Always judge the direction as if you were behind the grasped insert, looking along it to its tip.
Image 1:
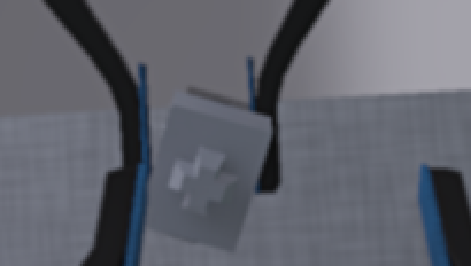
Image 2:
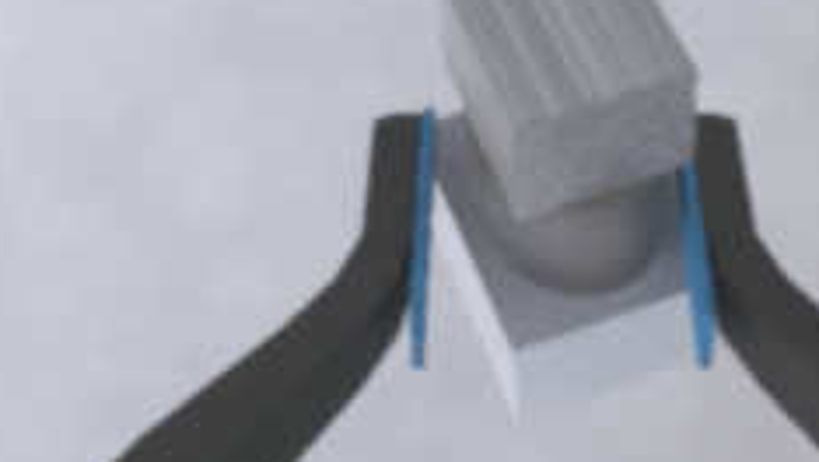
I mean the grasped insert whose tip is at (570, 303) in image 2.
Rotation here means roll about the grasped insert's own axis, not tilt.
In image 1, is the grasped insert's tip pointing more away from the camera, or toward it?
Toward
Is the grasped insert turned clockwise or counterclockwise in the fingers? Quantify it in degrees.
21° counterclockwise
